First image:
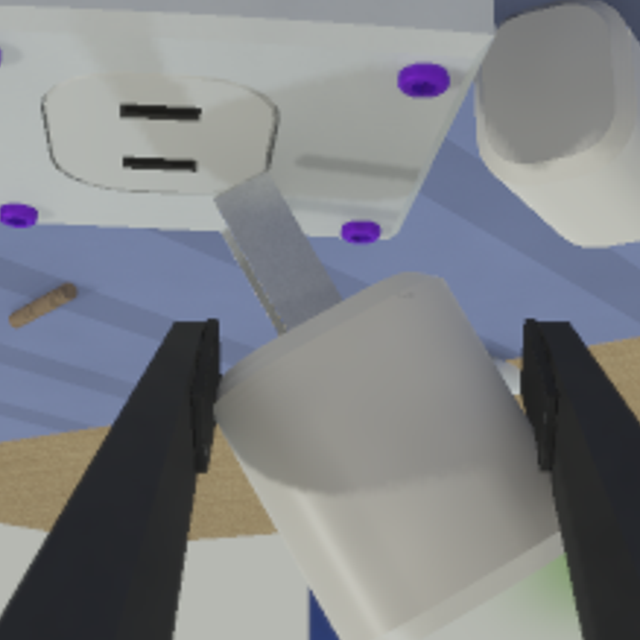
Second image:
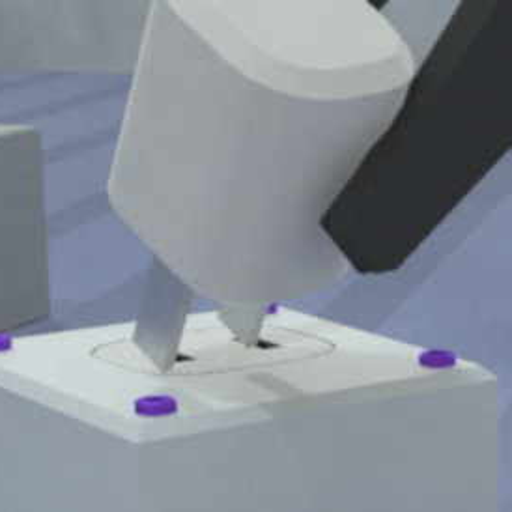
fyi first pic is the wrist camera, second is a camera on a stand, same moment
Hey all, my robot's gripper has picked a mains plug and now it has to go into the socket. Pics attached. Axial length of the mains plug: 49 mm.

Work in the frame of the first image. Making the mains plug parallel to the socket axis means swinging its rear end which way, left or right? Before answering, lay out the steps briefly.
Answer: Tip at (242, 202)
30 mm back along its center line: (383, 445)
If it were straight, that would be at (234, 479)
The difference has a component of 148.7 px right
At about 9.79 px/mm, that's 148.7 / 9.79 = 15.2 mm
Its rear end leans asin(15.2 / 30) = 30° that way, so its tip points left
Final answer: Left

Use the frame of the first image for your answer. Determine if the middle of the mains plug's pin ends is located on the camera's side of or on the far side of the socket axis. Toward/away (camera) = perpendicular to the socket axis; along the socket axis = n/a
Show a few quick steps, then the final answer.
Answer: The first image: tip at (242, 202), socket at (159, 139)
The second image: tip at (194, 345), socket at (214, 348)
Let g be the gap along the axis, d the offset away from the first image's camera, and s the offset to the right in the first image
s ≈ 9.0 mm
In the first image it looks 6.2 mm out along the axis: 0.91 g + 0.41 d - 0.02 s = 6.2
In the second image it looks -2.4 mm across the axis (right is positive): -0.85 d + 0.52 s = -2.4
Solving: g = 3.3 mm, d = 8.3 mm
Final answer: Far side

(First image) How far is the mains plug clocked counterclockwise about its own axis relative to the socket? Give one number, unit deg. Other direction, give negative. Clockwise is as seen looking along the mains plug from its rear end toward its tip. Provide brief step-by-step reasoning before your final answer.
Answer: Across its tip, its midline runs from (216, 216) to (268, 188)
Matched to the socket, that would run from (216, 215) to (268, 190)
So it's rolled about 8° counterclockwise
Final answer: 8

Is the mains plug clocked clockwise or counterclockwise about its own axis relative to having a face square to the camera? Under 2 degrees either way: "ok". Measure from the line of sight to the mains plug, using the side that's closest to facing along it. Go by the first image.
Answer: Clockwise

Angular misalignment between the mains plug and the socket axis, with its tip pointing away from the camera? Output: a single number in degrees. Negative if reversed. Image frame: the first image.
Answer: -2

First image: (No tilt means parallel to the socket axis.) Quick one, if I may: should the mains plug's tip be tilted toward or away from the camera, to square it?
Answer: Away

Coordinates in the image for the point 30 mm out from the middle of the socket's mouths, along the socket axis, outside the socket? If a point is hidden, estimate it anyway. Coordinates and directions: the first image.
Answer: (144, 428)

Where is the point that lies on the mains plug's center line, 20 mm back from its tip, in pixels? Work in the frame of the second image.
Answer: (231, 215)

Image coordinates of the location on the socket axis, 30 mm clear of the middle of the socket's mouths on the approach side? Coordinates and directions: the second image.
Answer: (206, 113)

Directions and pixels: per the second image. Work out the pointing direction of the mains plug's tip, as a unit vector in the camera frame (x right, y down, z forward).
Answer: [-0.35, 0.72, 0.60]

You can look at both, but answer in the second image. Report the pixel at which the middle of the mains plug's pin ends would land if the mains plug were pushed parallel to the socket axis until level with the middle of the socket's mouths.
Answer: (195, 370)

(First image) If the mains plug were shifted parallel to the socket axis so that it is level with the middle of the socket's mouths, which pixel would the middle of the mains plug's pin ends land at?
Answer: (243, 175)

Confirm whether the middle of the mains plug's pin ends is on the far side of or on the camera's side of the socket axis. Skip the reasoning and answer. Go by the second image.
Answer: Camera's side
